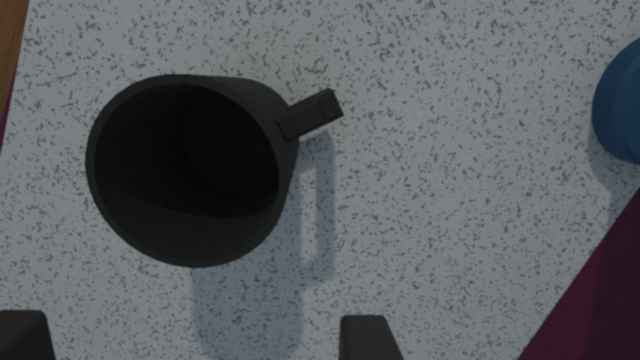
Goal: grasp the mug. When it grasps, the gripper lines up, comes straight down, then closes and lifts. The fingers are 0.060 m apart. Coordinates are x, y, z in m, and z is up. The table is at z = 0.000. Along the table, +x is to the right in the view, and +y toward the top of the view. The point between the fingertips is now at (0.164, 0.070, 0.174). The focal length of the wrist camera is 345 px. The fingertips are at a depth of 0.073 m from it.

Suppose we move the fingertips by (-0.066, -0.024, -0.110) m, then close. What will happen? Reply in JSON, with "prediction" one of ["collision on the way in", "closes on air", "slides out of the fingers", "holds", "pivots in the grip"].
{"prediction": "collision on the way in"}

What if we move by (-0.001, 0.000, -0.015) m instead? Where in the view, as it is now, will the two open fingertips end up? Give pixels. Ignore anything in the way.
(94, 307) and (330, 311)
